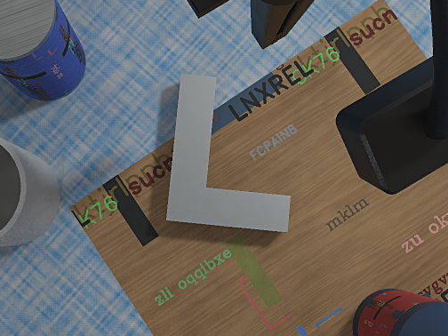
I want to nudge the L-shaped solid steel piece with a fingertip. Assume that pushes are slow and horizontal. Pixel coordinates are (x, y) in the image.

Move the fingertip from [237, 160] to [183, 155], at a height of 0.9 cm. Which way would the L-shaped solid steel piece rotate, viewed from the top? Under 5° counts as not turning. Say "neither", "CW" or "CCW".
CCW
